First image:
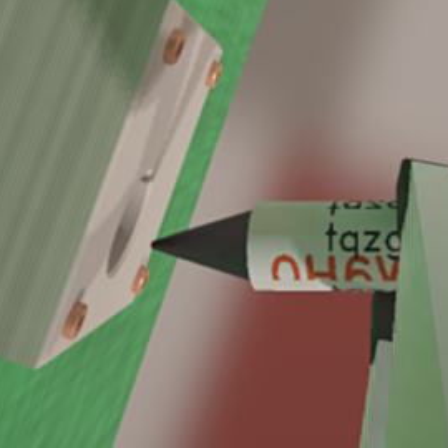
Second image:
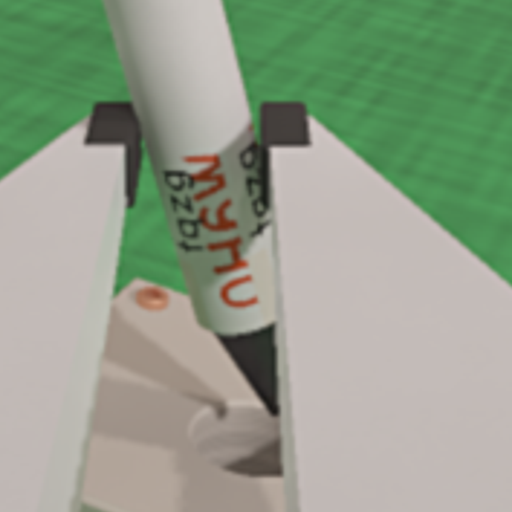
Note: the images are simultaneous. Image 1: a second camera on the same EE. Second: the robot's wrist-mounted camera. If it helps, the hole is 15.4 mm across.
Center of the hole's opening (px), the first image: [130, 223]
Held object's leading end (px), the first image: [151, 244]
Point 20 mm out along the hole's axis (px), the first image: [260, 268]
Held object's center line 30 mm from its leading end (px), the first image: [356, 245]
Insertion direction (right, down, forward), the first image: [-0.95, -0.32, 0.05]
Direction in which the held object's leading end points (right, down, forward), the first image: [-0.99, 0.03, 0.15]
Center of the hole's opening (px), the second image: [254, 437]
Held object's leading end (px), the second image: [275, 414]
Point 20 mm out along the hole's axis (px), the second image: [277, 297]
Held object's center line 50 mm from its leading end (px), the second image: [173, 41]
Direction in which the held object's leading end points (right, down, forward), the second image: [0.23, 0.88, 0.42]
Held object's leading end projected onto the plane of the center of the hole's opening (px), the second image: [271, 440]
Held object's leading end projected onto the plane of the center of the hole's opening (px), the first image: [127, 236]
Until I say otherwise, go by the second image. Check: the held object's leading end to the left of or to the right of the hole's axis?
Right
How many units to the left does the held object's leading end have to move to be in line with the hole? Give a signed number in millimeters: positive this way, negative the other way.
+2.1
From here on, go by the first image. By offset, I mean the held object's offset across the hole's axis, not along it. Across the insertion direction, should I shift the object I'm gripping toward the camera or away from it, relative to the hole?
I should shift it toward the camera.
